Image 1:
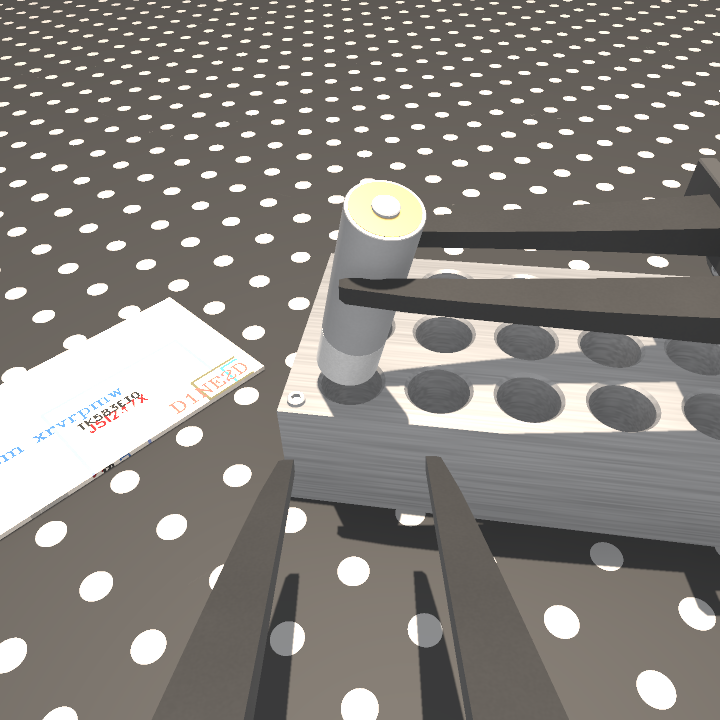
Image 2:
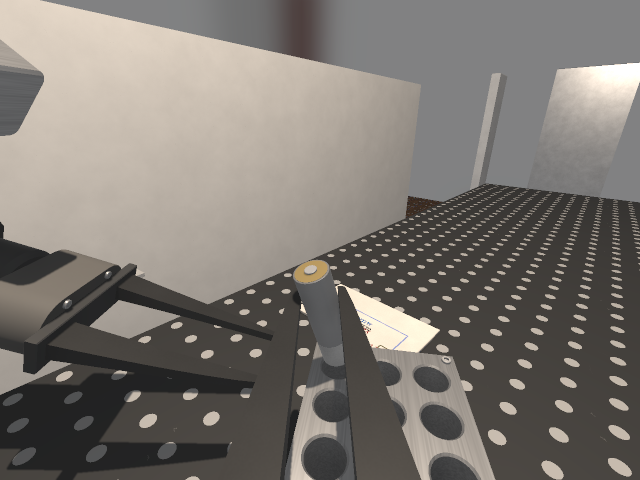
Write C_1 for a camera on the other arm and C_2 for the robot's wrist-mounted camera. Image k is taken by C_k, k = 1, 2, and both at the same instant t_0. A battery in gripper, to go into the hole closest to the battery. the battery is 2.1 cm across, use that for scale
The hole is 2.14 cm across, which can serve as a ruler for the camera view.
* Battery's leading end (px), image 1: [347, 359]
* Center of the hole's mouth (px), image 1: [351, 380]
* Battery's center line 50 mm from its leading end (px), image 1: [372, 261]
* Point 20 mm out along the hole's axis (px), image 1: [349, 336]
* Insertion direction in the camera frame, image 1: [0.03, 0.74, 0.67]
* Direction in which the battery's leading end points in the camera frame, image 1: [-0.15, 0.53, 0.83]
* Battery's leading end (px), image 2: [338, 352]
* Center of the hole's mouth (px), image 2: [337, 365]
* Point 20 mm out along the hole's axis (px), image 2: [338, 341]
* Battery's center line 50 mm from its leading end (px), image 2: [319, 297]
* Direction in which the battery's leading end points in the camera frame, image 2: [0.24, 0.83, 0.51]
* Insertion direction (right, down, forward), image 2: [-0.01, 0.93, 0.36]
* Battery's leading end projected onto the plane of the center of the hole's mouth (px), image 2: [337, 364]
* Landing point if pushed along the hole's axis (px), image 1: [348, 380]

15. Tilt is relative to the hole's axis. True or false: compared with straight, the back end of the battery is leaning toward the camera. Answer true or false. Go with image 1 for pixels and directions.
true

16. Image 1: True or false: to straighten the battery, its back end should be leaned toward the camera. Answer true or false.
false

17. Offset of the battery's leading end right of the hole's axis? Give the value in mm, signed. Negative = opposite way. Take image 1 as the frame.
-1.1

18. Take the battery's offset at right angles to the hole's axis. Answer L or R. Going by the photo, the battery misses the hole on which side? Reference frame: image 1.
L

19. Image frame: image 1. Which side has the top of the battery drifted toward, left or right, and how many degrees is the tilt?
Right, 9°

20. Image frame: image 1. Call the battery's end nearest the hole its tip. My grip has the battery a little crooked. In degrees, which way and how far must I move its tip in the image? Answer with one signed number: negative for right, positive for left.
-9°

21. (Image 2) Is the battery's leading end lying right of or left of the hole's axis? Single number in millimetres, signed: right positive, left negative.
-0.1
